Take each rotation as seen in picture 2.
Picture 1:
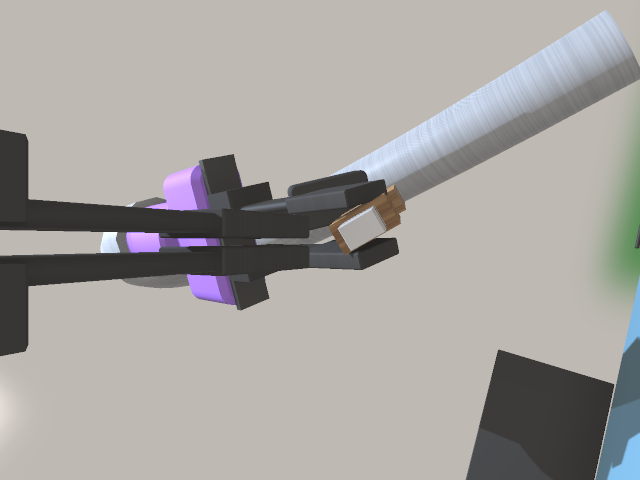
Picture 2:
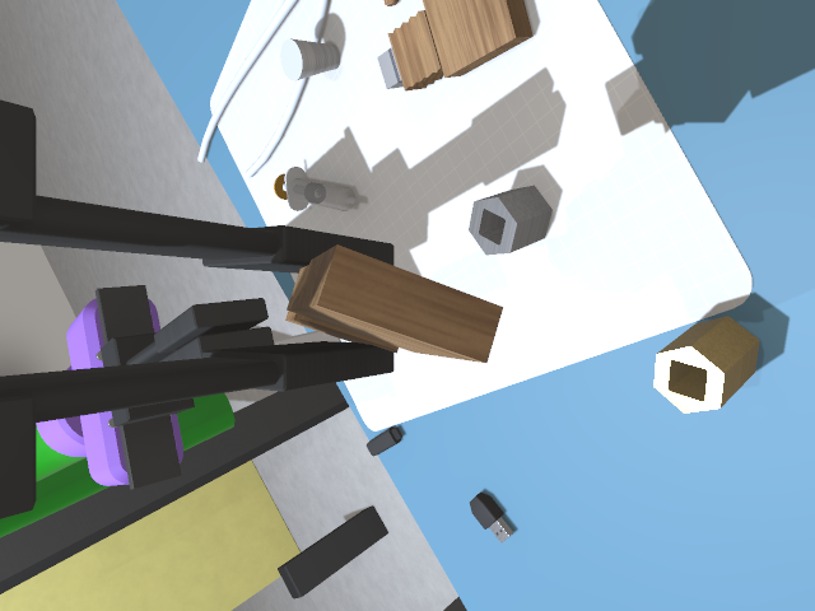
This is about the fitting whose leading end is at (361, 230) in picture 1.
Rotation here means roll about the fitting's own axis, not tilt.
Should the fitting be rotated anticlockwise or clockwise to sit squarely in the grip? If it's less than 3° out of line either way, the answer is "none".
anticlockwise
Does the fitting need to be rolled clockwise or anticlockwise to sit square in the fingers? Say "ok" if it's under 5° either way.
anticlockwise
